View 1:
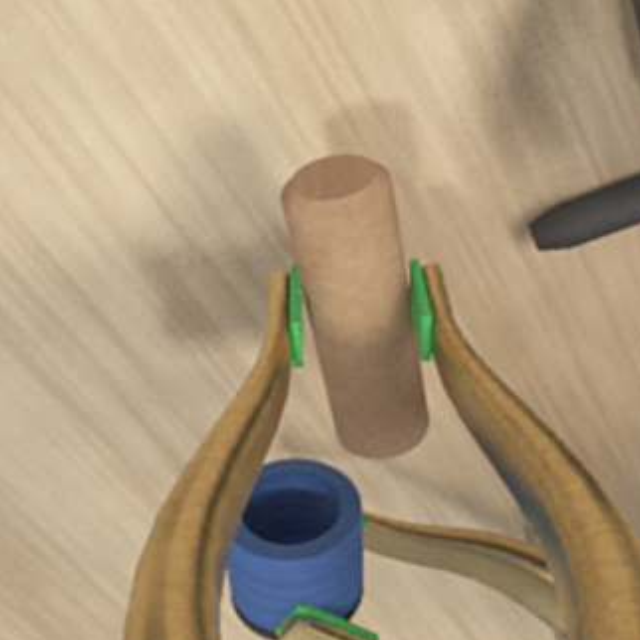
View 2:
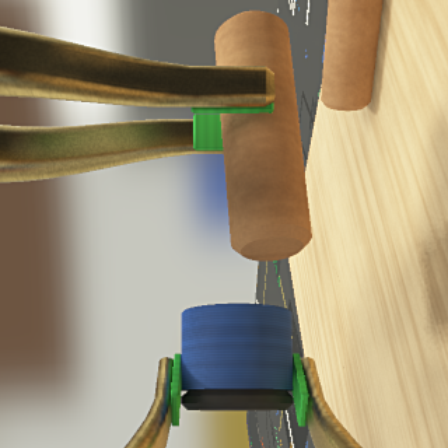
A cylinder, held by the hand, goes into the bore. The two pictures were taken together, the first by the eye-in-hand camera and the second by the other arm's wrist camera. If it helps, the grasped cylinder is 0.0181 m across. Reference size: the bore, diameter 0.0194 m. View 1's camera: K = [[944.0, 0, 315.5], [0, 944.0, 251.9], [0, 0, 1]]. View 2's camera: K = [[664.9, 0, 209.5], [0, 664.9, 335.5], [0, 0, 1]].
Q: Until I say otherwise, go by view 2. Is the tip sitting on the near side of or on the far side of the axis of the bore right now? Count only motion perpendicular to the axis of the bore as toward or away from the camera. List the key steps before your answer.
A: View 2: tip at (272, 249), bore at (236, 312)
View 1: tip at (383, 431), bore at (291, 506)
Let g be the gap along the axis, d the offset away from view 2's camera, and s the offset to the right in view 2
s ≈ 8.4 mm
In view 2 it looks 13.8 mm out along the axis: 0.99 g - 0.16 d = 13.8
In view 1 it looks 18.8 mm across the axis (right is positive): -0.99 d + 0.12 s = 18.8
Solving: g = 11.0 mm, d = -18.0 mm
Answer: near side
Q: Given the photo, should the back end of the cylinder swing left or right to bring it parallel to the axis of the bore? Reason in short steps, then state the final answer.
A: Tip at (272, 249)
50 mm back along its center line: (253, 56)
If it were straight, that would be at (269, 37)
The difference has a component of 16.1 px left
At about 4.26 px/mm, that's 16.1 / 4.26 = 3.8 mm
Its back end leans asin(3.8 / 50) = 4° that way, so its tip points right
Answer: right
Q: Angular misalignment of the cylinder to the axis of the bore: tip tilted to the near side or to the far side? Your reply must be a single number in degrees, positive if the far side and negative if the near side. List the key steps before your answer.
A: Tip at (272, 249)
50 mm back along its center line: (253, 56)
If it were straight, that would be at (269, 37)
The difference has a component of 15.7 px to the far side
At about 2.34 px/mm, that's 15.7 / 2.34 = 6.7 mm
Its back end leans asin(6.7 / 50) = 8° that way, so its tip points to the near side
Answer: -8
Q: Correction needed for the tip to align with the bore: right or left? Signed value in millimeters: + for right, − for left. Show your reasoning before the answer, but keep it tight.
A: Tip at (272, 249), bore at (236, 312)
Gap along the axis ≈ 11.1 mm
Pushed straight in, it lands at (272, 299)
Its miss has a component of 36.2 px right
Scale that way ≈ 4.3 px/mm
Offset = 36.2 / 4.3 = 8.4 mm
Answer: -8.4
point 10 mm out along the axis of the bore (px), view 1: (288, 466)
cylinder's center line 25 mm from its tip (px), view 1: (364, 331)
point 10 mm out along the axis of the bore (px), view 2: (236, 272)
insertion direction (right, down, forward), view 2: [0.00, 0.99, -0.12]
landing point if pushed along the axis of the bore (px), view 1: (384, 474)
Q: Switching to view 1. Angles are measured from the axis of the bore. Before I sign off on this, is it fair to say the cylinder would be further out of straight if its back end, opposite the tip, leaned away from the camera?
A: No
